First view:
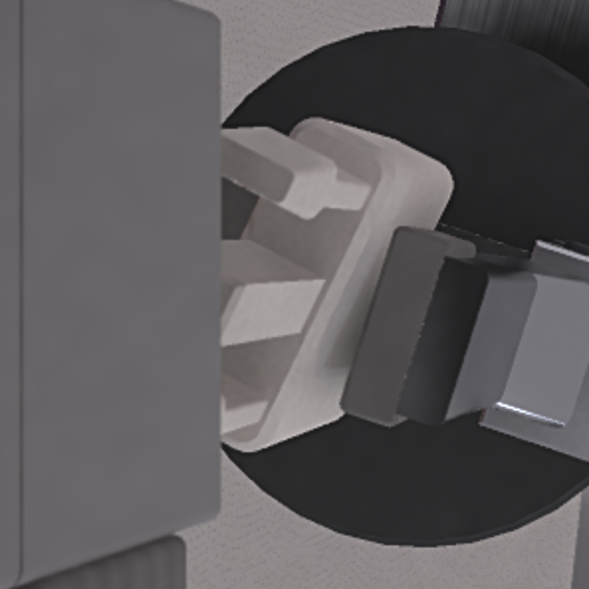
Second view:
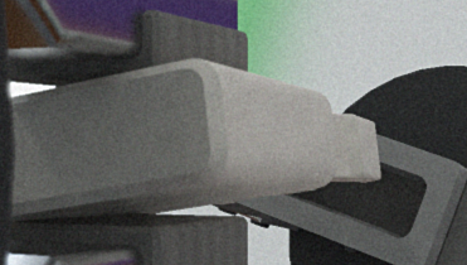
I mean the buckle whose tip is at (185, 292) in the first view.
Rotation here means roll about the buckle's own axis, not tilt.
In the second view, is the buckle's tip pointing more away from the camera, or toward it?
Away
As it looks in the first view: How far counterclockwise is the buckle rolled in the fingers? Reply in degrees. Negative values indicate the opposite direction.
-9
